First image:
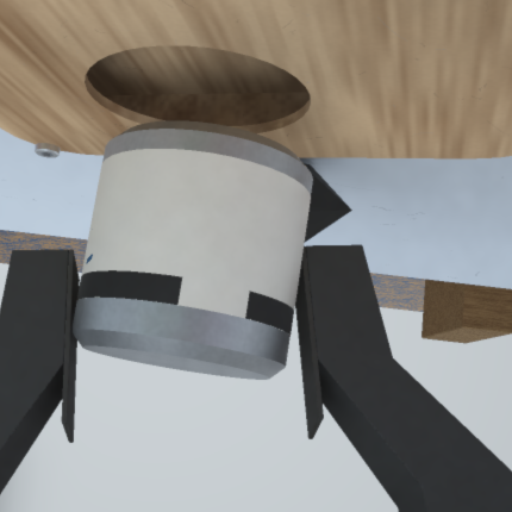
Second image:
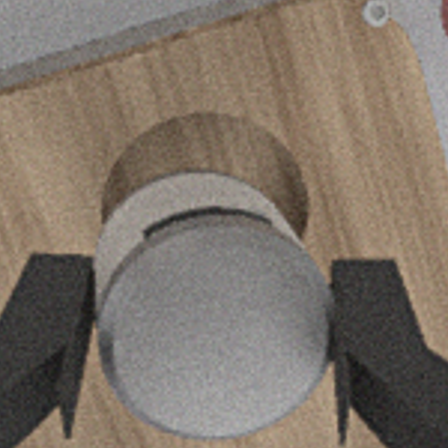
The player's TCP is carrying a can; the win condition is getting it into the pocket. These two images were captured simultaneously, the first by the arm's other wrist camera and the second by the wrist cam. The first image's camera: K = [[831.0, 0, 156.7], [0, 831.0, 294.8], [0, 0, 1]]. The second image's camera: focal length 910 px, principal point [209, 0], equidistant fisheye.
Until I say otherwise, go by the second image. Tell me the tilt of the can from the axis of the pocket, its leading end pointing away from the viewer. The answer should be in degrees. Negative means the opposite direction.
-1

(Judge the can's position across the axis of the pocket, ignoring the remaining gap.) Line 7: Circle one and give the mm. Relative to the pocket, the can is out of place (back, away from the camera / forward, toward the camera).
Back, away from the camera, 3.6 mm

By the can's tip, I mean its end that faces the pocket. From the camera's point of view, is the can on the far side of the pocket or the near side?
The far side

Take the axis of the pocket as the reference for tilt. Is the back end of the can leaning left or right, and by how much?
Right, 3°

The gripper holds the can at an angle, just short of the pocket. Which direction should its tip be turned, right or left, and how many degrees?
Right, 3 degrees

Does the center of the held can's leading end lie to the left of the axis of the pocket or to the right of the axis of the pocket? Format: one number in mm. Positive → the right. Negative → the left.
-3.8

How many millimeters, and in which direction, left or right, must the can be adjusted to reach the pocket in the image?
3.8 mm, right

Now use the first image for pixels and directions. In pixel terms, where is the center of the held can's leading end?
[209, 155]

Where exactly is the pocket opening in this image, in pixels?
[196, 96]

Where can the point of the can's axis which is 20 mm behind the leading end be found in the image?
[189, 282]

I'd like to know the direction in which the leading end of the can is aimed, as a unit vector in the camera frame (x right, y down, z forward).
[0.17, -0.98, 0.14]

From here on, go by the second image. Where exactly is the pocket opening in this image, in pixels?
[205, 214]

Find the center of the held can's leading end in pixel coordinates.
[192, 259]

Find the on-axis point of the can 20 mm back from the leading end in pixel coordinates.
[209, 308]

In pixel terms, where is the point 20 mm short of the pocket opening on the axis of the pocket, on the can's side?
[216, 253]

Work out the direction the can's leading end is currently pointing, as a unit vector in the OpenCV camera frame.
[-0.14, -0.08, 0.99]

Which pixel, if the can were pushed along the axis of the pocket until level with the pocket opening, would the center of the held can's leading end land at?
[188, 237]

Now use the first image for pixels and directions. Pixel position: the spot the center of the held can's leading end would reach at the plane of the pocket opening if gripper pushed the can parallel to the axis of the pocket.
[217, 88]

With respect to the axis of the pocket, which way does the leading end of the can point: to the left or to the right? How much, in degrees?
3° right
